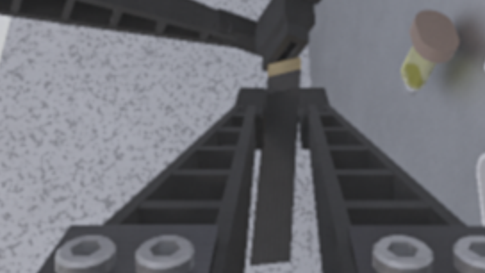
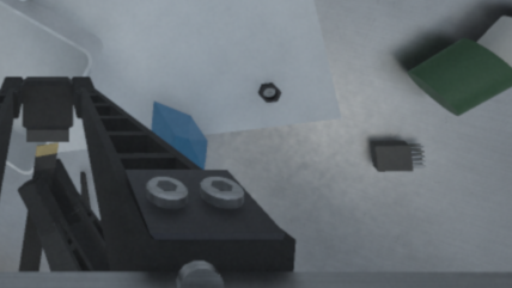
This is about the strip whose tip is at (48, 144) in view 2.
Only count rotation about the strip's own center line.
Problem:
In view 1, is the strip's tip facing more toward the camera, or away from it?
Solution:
away

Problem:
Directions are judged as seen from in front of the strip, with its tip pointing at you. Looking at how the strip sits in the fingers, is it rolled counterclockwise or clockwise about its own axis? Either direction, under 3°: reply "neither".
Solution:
clockwise
